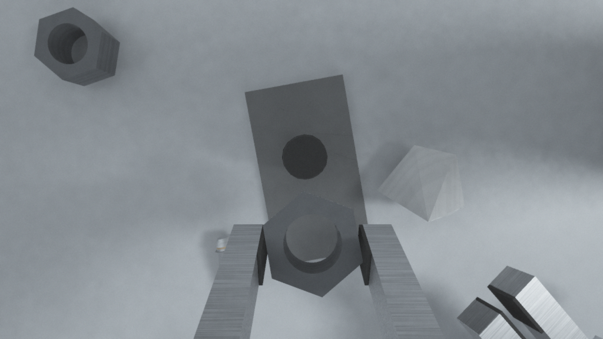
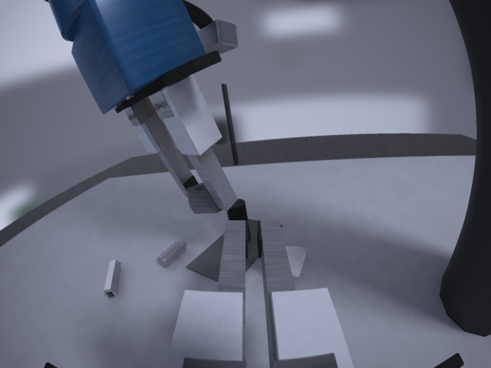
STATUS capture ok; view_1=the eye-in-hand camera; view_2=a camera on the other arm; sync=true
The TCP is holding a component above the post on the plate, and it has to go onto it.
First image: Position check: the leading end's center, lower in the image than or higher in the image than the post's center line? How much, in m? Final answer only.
Lower, 0.031 m

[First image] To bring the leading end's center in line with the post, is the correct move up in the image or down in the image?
Up

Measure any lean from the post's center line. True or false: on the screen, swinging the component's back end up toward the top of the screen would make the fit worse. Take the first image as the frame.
True

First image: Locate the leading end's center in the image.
(311, 236)

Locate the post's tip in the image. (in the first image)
(304, 157)

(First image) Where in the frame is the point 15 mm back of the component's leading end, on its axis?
(312, 242)

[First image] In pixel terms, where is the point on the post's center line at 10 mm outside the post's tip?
(305, 158)

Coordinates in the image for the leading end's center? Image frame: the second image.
(209, 206)

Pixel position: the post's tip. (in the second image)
(235, 202)

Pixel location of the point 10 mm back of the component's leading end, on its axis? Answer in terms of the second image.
(208, 195)

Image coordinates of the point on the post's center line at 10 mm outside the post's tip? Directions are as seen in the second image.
(233, 193)

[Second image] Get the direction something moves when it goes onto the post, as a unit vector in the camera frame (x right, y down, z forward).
[0.14, 0.93, 0.35]

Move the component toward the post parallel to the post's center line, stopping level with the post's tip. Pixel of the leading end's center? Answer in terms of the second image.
(212, 217)

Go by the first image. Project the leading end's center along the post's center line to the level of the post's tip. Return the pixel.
(310, 229)

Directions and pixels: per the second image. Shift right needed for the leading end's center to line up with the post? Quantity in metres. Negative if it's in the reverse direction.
0.023

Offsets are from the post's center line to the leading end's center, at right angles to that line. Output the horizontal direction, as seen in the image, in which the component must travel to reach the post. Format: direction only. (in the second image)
right
